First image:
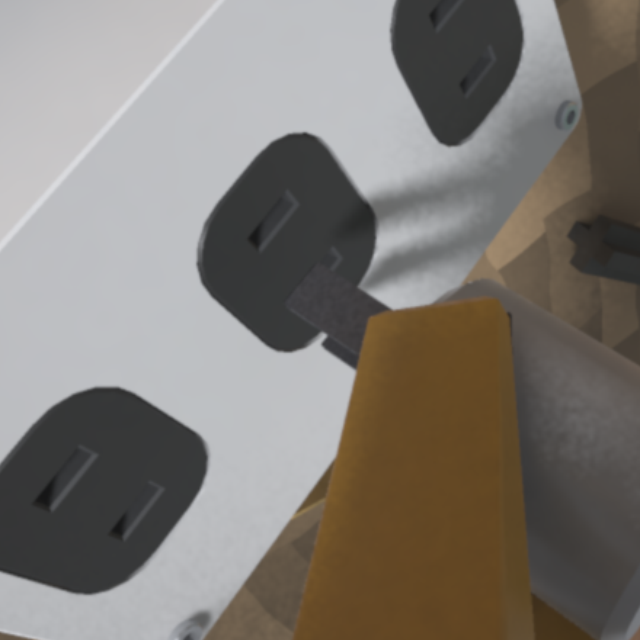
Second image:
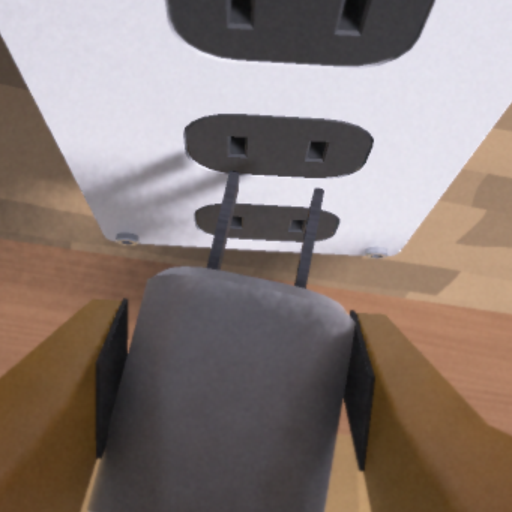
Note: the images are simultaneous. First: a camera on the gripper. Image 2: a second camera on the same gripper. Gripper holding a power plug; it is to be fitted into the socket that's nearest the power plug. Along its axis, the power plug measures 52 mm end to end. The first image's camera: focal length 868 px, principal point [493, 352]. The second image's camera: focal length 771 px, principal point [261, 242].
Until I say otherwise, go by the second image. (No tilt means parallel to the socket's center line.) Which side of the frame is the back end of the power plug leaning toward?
Left

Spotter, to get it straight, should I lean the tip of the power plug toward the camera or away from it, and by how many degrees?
Toward the camera, 2.5°

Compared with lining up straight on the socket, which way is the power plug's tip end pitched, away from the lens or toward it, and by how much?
Away from the lens, 2.5°

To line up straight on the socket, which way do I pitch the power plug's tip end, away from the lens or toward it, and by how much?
Toward the lens, 2.5°

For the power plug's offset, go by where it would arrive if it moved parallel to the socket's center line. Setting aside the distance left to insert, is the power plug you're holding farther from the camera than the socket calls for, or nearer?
Nearer
